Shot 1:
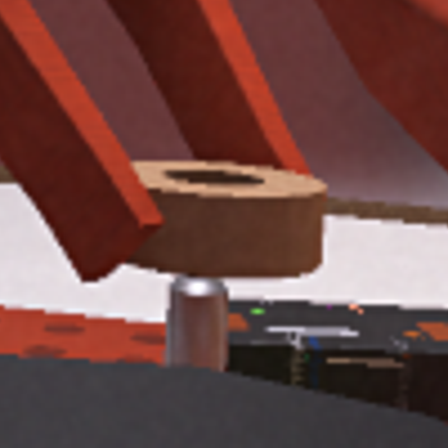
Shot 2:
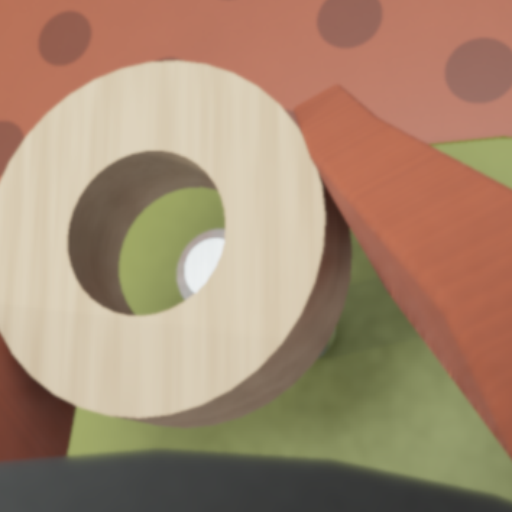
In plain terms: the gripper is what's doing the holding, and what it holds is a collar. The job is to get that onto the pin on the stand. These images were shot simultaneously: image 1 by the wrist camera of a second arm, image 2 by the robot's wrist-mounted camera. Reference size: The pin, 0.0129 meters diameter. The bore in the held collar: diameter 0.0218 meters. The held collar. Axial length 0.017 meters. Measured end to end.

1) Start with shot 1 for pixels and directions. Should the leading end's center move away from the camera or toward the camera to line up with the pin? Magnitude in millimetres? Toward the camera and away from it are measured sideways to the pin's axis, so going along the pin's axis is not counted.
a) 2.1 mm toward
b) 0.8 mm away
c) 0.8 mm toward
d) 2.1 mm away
c

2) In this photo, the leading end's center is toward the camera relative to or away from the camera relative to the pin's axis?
away

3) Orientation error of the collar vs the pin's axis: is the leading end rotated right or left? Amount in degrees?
0.0°

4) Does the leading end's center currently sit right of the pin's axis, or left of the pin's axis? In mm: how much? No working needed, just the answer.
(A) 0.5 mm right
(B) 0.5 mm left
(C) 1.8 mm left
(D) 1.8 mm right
D

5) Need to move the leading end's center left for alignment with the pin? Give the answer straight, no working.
yes
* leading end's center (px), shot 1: (208, 255)
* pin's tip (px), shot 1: (199, 277)
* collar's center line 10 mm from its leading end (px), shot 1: (211, 208)
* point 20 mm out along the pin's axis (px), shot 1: (204, 184)
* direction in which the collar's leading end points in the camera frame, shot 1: [-0.05, 1.00, 0.06]
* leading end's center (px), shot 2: (189, 261)
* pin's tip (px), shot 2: (213, 268)
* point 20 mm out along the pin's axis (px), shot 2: (162, 233)
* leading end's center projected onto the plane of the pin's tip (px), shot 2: (200, 268)
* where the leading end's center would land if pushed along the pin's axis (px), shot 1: (207, 277)
